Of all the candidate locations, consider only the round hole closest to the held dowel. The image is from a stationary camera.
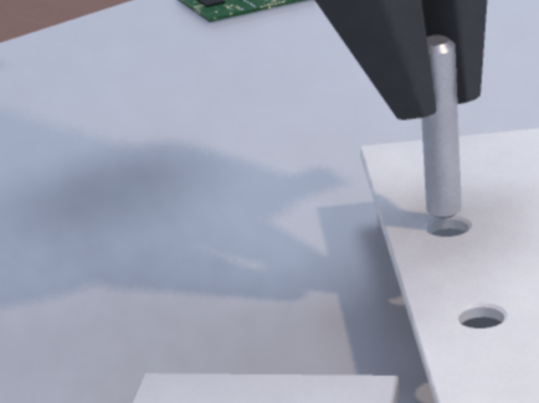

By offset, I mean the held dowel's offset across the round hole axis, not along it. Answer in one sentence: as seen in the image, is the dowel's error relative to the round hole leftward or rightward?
Its error is leftward.

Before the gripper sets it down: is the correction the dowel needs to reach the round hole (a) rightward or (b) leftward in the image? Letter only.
a

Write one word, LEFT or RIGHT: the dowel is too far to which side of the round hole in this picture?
LEFT

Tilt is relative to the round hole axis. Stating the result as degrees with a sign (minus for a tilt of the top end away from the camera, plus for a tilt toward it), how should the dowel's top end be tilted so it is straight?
-2.9°

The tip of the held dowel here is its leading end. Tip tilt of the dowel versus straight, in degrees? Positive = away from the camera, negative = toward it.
+2.9°
